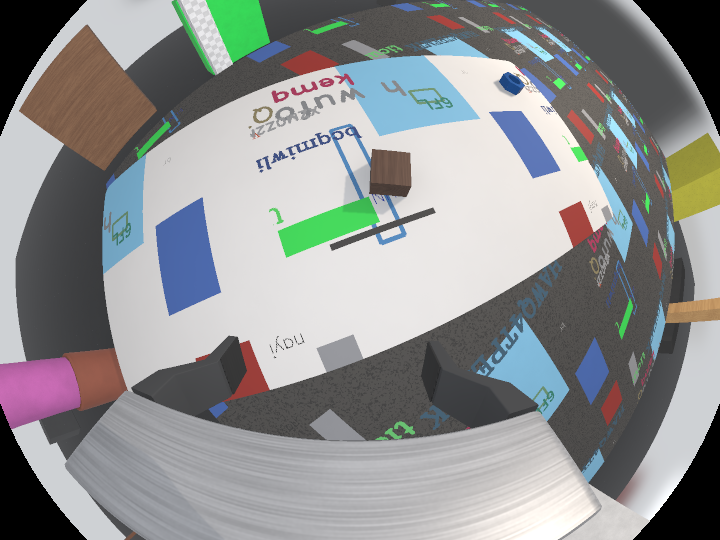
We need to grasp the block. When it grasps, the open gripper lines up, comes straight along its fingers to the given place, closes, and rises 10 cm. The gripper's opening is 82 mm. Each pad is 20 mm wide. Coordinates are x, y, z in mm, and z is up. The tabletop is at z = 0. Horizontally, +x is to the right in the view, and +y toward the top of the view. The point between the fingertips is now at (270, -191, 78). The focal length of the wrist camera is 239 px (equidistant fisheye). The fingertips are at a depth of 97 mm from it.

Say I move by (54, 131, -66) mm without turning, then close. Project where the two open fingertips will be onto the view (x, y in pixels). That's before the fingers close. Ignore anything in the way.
(358, 169) and (454, 176)

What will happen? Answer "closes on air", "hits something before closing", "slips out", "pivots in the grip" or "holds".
holds
